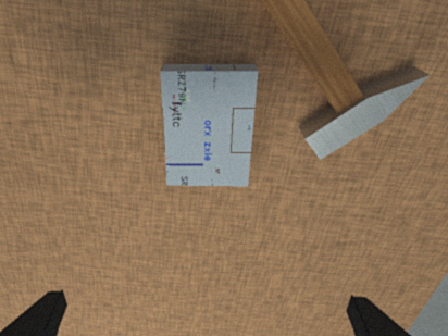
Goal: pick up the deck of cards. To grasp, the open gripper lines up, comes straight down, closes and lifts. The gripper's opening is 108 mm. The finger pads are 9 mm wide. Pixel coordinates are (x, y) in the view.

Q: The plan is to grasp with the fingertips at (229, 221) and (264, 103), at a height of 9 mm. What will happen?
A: It slips out as the fingers close.
